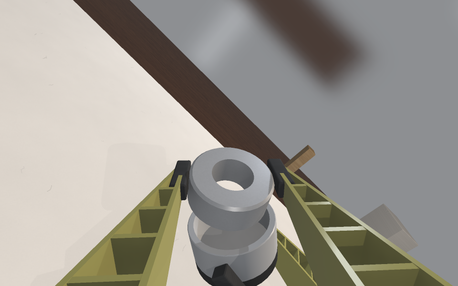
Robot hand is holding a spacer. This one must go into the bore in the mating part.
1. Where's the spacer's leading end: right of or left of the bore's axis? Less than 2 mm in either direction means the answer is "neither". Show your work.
Leading end at (227, 195), bore at (231, 218)
Gap along the axis ≈ 14.5 mm
Pushed straight in, it lands at (231, 218)
Its miss has a component of 0.1 px left
Scale that way ≈ 2.02 px/mm
Offset = 0.1 / 2.02 = 0.0 mm
So: neither

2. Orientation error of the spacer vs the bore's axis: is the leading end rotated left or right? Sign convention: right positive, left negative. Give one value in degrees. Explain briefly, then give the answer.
Leading end at (227, 195)
10 mm back along its center line: (231, 181)
If it were straight, that would be at (225, 177)
The difference has a component of 5.7 px right
At about 2.23 px/mm, that's 5.7 / 2.23 = 2.6 mm
Its tail end leans asin(2.6 / 10) = 15° that way, so its leading end points left
So: -15

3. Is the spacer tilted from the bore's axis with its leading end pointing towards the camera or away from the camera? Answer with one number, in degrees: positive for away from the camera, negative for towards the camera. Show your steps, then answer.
Leading end at (227, 195)
10 mm back along its center line: (231, 181)
If it were straight, that would be at (225, 177)
The difference has a component of 3.0 px towards the camera
At about 1.29 px/mm, that's 3.0 / 1.29 = 2.3 mm
Its tail end leans asin(2.3 / 10) = 13° that way, so its leading end points away from the camera
So: 13
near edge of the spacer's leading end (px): (230, 231)
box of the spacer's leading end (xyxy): [187, 167, 266, 230]
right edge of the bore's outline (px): (268, 212)
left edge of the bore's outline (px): (193, 224)
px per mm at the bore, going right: 2.0
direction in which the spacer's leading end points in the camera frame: [-0.16, 0.76, 0.62]
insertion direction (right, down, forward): [0.12, 0.88, 0.45]
